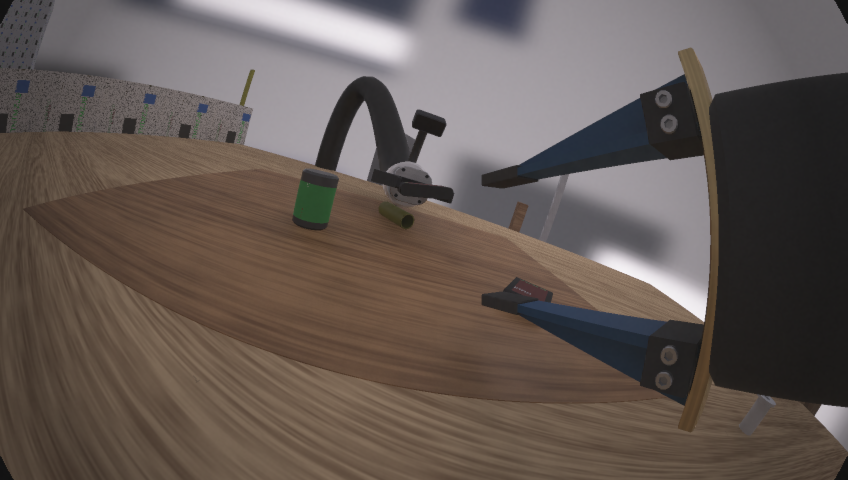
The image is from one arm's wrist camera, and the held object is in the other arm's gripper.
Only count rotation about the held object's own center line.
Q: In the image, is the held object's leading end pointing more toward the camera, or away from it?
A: toward
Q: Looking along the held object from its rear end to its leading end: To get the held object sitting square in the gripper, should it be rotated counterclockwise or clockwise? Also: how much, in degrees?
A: counterclockwise, 11 degrees
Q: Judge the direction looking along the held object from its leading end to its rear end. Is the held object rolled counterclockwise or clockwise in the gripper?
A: counterclockwise
